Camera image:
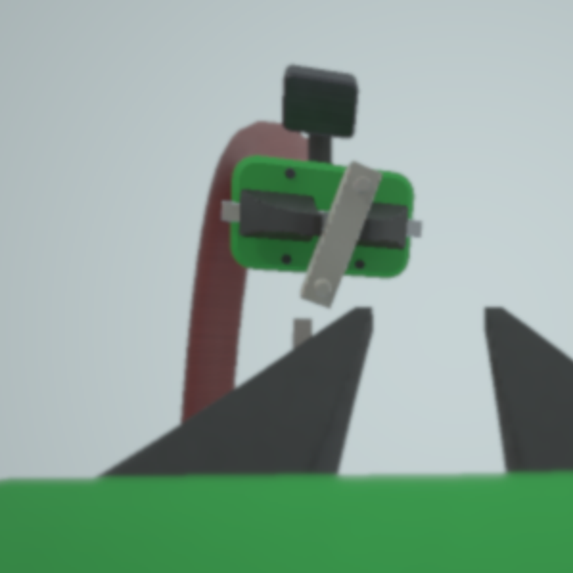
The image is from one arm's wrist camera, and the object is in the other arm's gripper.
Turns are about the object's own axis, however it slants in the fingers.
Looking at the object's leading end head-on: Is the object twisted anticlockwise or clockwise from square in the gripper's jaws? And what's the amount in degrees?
Clockwise, 17°
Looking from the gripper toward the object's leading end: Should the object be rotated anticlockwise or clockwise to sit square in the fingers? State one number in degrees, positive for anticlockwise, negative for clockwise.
-17
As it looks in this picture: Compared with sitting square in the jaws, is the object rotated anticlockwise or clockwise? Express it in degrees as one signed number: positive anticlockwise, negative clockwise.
-17
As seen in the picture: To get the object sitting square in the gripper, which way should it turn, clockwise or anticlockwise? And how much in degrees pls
Anticlockwise, 17°
